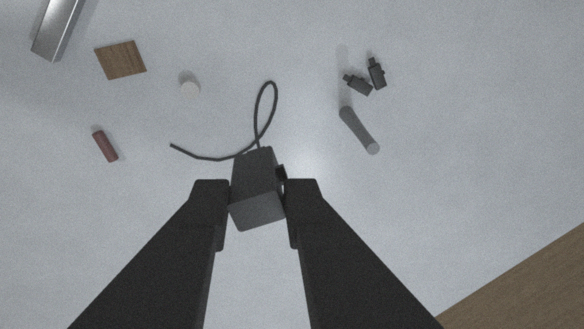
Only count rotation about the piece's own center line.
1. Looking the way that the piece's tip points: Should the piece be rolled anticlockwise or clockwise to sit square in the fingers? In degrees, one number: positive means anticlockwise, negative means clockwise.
-20
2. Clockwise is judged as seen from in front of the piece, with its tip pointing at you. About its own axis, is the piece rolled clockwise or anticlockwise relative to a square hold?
Clockwise
